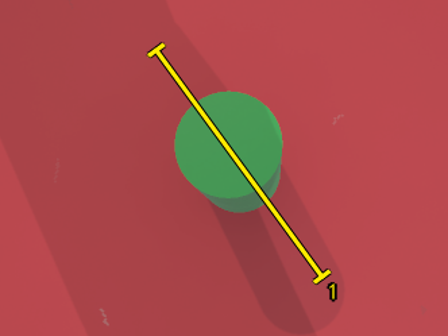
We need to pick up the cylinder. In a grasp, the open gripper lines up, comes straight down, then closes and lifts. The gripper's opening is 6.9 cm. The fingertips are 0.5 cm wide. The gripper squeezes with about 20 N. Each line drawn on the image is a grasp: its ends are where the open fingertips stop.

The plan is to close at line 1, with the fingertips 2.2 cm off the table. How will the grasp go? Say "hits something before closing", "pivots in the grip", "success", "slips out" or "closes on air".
success
